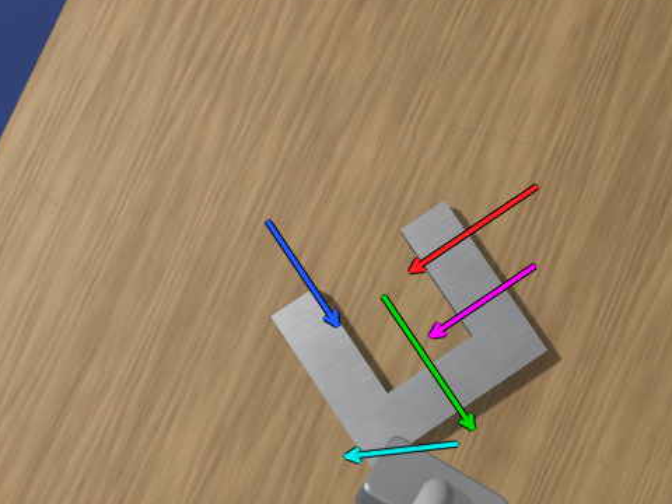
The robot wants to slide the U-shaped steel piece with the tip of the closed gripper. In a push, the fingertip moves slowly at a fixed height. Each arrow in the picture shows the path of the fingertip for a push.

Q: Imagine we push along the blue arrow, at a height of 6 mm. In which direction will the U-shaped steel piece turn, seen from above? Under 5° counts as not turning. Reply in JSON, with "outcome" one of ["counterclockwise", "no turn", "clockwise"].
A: {"outcome": "counterclockwise"}
